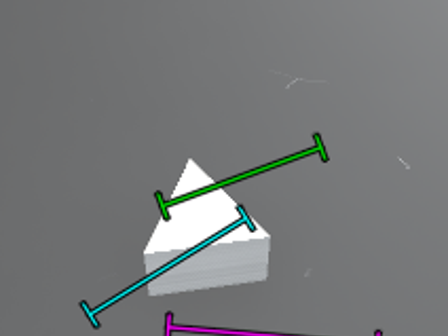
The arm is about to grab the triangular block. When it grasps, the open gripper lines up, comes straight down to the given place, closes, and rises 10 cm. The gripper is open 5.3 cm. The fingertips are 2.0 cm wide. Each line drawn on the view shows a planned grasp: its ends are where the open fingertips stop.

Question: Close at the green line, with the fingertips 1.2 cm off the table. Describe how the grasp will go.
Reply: A finger hits the triangular block on the way in.
